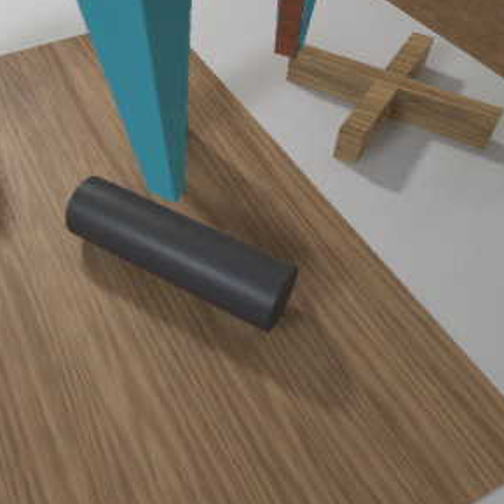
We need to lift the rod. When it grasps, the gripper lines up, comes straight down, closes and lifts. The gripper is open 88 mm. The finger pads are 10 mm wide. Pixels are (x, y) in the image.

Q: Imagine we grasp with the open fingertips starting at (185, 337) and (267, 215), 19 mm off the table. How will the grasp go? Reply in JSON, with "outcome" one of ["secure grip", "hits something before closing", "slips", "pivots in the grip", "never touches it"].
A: {"outcome": "secure grip"}
